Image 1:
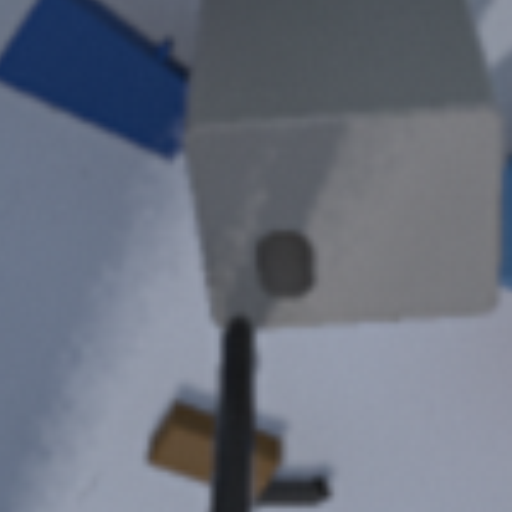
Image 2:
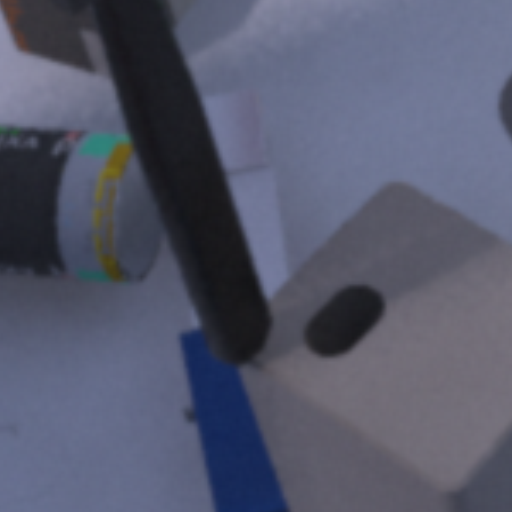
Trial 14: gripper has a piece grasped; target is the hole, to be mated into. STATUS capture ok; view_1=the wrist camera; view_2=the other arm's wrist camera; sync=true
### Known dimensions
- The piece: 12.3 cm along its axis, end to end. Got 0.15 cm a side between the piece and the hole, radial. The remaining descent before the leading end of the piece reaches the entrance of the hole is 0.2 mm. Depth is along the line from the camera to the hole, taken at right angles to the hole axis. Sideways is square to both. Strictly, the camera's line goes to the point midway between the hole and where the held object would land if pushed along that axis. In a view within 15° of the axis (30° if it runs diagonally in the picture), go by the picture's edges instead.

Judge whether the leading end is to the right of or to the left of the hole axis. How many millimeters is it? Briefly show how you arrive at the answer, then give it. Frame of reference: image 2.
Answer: Leading end at (246, 350), hole at (344, 320)
Gap along the axis ≈ 0.2 mm
Pushed straight in, it lands at (247, 351)
Its miss has a component of 102.1 px left
Scale that way ≈ 7.51 px/mm
Offset = 102.1 / 7.51 = 13.6 mm
=> 13.6 mm left
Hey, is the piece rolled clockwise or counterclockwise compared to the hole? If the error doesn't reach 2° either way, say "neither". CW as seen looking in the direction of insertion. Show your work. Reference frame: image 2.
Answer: Across its leading end, its midline runs from (230, 364) to (262, 336)
Matched to the hole, that would run from (232, 365) to (261, 336)
So it's rolled about 5° clockwise
=> Clockwise
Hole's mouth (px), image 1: (285, 265)
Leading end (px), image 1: (240, 330)
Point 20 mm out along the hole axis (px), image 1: (286, 369)
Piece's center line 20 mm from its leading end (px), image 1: (234, 435)
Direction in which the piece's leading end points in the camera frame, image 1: [0.02, -0.58, 0.81]
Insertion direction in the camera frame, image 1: [0.01, -0.58, 0.81]
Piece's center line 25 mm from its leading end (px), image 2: (207, 237)
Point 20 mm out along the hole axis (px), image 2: (320, 231)
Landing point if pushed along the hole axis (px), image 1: (240, 329)
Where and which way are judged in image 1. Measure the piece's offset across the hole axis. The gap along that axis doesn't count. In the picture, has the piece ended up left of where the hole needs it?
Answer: Yes
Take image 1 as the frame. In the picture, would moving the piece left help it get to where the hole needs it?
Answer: No
